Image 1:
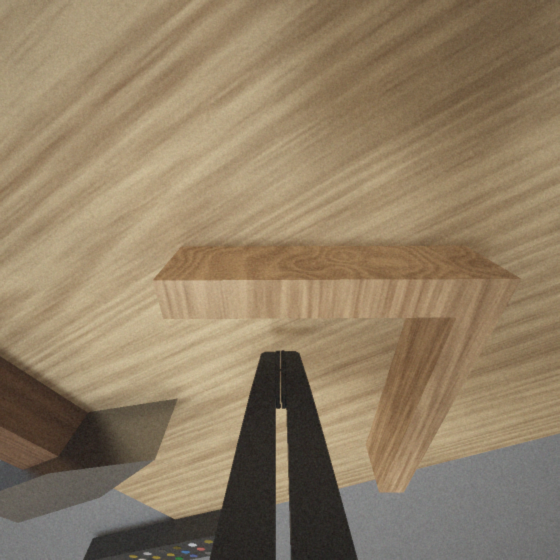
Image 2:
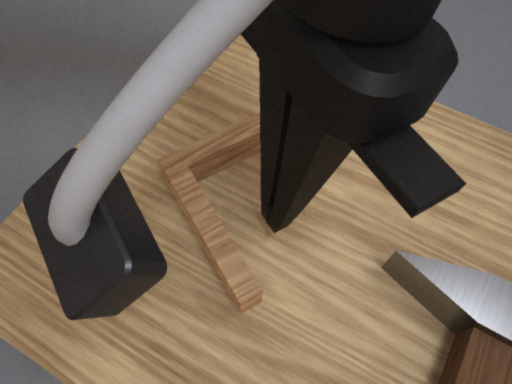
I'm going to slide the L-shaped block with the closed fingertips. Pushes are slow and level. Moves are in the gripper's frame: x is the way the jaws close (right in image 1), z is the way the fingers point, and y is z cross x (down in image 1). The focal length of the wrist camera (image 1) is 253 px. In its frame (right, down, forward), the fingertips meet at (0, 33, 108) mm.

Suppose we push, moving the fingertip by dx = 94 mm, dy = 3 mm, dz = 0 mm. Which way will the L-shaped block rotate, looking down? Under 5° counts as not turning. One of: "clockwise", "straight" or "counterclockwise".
straight
